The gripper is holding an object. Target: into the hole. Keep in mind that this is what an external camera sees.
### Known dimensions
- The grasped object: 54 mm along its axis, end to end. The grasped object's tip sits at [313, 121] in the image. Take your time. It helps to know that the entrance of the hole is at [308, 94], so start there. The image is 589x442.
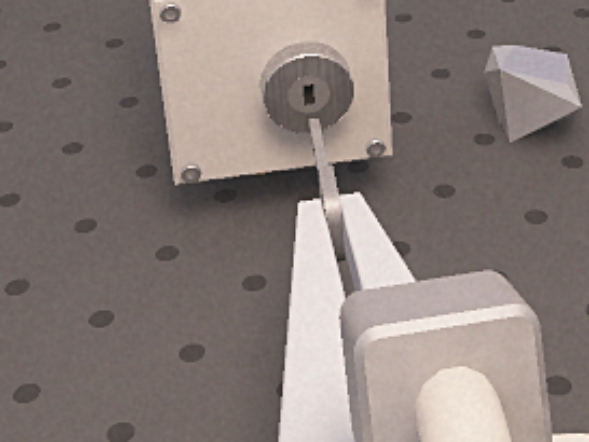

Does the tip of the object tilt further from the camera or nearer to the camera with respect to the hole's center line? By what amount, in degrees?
0°

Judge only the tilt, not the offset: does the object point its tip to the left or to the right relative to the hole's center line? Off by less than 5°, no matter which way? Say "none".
none
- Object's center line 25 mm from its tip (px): [323, 172]
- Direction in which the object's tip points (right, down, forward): [-0.15, -0.42, 0.90]
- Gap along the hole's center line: 11.4 mm
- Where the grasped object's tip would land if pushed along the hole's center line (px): [309, 100]
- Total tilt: 1°
